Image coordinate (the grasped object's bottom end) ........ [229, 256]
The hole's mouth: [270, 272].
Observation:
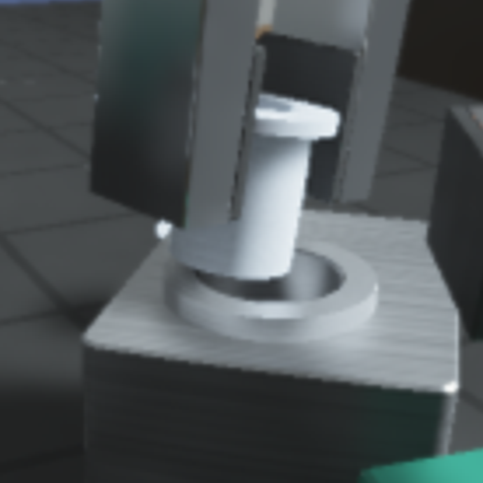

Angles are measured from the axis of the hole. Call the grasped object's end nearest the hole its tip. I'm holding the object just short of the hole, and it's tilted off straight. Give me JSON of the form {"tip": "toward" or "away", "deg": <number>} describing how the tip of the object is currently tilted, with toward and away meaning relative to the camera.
{"tip": "toward", "deg": 4}
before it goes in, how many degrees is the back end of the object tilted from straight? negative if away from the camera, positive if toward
-4°
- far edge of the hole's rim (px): [270, 246]
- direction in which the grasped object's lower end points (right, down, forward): [-0.13, 0.96, 0.24]
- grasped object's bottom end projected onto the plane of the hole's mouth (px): [228, 267]
